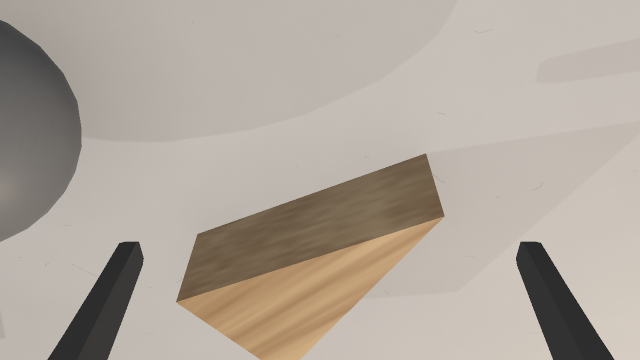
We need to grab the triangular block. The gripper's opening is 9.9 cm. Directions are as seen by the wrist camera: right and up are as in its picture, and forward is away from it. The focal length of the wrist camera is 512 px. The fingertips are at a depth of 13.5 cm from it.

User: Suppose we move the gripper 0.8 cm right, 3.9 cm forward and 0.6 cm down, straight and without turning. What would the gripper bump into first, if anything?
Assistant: Nothing

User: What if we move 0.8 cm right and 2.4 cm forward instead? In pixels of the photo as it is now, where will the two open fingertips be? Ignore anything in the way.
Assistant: [195, 239] and [514, 239]

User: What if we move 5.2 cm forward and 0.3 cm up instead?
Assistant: [191, 221] and [462, 221]

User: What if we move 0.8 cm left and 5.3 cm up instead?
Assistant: [109, 49] and [486, 46]

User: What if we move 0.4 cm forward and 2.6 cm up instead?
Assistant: [146, 154] and [512, 153]

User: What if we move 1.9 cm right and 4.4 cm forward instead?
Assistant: [240, 232] and [524, 232]

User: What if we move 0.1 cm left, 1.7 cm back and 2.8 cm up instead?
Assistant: [109, 136] and [542, 135]

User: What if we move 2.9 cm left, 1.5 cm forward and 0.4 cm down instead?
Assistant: [62, 255] and [399, 255]
